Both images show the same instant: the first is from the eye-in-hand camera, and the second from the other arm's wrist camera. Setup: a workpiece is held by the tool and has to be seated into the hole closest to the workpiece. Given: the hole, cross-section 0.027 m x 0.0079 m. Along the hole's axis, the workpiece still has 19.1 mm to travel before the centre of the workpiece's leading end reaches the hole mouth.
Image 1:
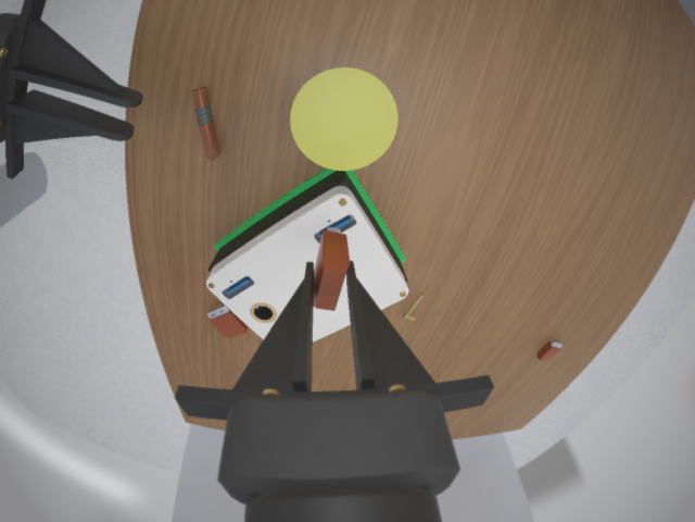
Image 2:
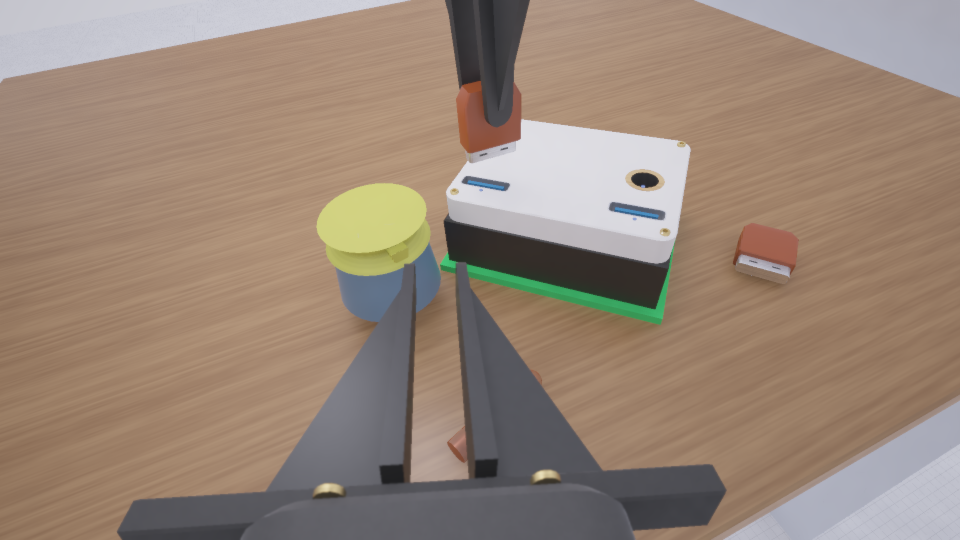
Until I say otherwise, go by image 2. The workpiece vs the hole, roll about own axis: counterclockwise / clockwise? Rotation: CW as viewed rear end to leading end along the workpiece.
counterclockwise
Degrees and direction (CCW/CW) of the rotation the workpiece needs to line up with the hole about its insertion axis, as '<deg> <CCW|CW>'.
44 CW
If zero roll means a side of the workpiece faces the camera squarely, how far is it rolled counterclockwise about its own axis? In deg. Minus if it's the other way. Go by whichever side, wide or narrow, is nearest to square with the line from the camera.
22
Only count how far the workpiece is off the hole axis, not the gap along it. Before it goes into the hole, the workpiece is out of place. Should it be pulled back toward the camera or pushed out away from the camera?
Pushed out
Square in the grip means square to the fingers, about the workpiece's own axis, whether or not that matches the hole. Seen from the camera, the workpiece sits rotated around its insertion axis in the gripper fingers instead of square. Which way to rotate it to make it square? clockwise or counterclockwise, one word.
counterclockwise
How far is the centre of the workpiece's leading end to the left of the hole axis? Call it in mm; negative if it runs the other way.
-3.9
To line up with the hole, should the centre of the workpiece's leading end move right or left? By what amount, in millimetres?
left, 3.9 mm
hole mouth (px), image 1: (335, 229)
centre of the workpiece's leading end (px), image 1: (329, 248)
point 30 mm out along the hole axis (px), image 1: (336, 255)
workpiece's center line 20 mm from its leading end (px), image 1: (329, 269)
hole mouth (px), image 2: (485, 183)
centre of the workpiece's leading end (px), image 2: (491, 154)
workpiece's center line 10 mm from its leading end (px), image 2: (490, 136)
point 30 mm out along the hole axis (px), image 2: (482, 133)
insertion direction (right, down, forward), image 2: [0.06, 0.70, 0.71]
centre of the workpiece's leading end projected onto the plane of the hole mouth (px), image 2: (492, 184)
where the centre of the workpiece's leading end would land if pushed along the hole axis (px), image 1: (329, 232)
